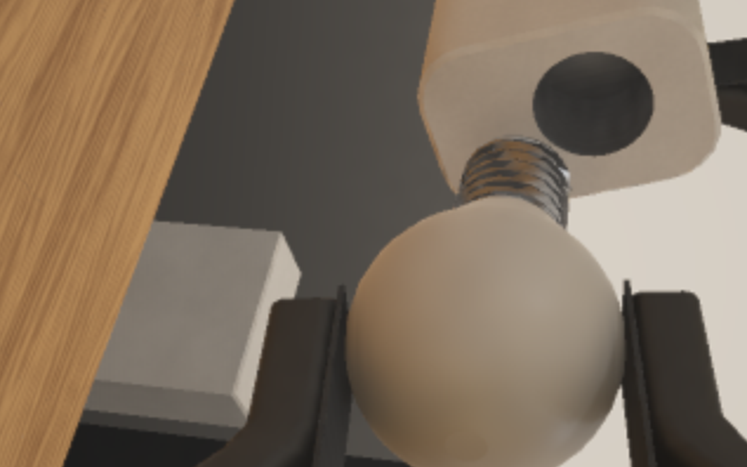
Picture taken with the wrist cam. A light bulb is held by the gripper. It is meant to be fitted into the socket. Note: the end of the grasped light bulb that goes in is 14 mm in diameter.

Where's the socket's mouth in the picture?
[593, 105]
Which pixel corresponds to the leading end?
[517, 180]
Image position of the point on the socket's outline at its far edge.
[590, 156]
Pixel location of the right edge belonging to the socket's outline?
[653, 106]
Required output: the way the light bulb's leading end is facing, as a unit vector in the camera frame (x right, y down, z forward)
[0.13, -0.61, 0.78]
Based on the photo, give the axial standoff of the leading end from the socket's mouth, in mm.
6.2 mm
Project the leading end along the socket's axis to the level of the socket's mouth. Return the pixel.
[518, 152]
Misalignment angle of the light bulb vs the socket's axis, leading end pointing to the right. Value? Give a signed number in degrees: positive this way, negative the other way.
4.0
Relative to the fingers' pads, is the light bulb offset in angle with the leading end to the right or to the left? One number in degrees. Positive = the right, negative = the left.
7.1
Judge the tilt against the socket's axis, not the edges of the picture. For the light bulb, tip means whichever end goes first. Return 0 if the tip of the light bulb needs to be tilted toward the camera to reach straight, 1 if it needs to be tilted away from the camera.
0
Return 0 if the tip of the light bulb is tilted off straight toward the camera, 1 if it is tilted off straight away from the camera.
1
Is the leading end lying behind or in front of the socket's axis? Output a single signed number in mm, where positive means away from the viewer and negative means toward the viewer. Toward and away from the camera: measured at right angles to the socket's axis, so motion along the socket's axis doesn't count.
7.1
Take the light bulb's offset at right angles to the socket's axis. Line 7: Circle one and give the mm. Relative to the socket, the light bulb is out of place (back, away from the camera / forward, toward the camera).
Back, away from the camera, 7.1 mm
